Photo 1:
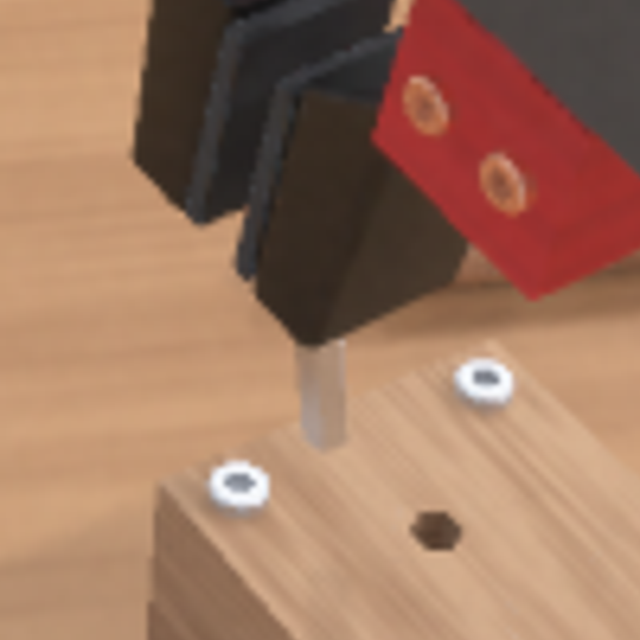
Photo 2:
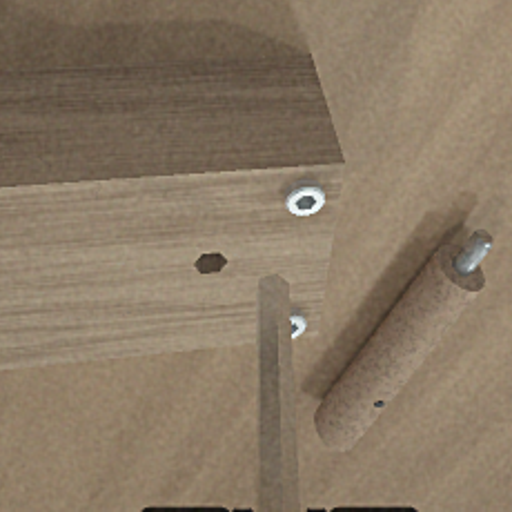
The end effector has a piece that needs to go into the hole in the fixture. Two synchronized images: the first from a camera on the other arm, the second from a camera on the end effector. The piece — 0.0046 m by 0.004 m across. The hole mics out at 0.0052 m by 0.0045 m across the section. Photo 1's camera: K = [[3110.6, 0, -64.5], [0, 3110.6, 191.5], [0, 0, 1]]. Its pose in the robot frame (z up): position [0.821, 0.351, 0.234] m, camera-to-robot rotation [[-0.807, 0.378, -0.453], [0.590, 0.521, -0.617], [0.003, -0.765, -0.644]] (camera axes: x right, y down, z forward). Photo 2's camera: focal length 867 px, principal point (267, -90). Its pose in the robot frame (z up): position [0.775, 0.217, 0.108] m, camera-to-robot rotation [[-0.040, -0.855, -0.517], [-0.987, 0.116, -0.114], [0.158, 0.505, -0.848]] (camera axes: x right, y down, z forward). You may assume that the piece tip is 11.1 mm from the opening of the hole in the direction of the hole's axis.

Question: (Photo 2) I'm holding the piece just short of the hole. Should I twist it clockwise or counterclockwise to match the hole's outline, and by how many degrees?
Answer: Clockwise, 21 degrees.

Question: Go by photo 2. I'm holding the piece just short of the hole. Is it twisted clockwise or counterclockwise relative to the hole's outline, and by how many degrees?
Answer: Counterclockwise, 21 degrees.

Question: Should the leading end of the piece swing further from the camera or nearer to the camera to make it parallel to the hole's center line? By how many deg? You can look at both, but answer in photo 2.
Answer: 16° nearer

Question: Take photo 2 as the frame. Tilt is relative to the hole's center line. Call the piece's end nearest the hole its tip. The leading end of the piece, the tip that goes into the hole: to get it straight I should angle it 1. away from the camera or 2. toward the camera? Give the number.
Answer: 2

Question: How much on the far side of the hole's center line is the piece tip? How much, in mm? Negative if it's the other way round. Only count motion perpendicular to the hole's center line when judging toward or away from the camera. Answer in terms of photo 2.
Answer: -7.5

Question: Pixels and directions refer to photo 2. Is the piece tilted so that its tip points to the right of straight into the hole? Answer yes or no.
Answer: yes

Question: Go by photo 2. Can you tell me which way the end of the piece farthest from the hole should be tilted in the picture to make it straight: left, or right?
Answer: Right

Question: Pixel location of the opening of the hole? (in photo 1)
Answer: (436, 531)

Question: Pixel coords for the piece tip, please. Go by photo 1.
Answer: (326, 432)

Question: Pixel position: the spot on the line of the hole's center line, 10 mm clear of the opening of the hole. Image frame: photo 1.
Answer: (448, 454)

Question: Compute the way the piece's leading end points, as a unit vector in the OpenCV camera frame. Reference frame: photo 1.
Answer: [0.14, 0.55, 0.82]

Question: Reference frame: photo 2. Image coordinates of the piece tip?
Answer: (272, 286)

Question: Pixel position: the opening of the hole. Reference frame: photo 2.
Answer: (210, 263)

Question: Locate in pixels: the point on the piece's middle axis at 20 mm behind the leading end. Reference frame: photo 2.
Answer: (275, 408)

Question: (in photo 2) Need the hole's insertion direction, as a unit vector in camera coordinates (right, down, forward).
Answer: [-0.16, -0.51, 0.85]

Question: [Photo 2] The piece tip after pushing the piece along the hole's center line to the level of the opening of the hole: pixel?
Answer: (260, 219)

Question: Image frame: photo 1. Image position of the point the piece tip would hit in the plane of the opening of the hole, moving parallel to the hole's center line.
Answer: (316, 517)
